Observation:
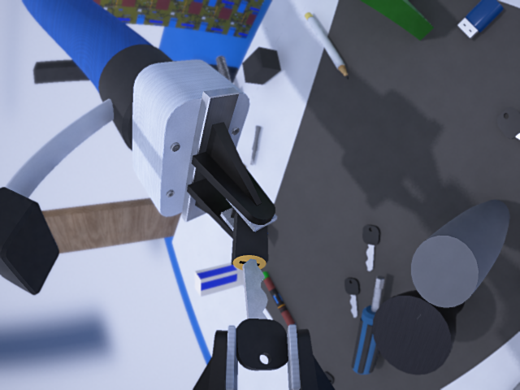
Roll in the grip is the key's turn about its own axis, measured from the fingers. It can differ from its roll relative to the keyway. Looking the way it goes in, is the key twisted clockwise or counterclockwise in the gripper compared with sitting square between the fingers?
It's twisted clockwise in the gripper.

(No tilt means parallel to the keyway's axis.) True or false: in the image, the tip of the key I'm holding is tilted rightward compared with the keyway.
False

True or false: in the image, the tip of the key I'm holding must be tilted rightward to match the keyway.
True

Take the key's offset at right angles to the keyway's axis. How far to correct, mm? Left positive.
1.2 mm

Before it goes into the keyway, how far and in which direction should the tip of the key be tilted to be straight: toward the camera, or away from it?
5° toward the camera

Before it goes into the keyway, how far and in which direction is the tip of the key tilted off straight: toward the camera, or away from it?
5° away from the camera

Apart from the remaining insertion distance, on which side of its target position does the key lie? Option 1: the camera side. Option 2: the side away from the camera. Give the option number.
1

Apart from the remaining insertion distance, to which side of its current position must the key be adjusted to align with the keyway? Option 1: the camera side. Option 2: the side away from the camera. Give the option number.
2
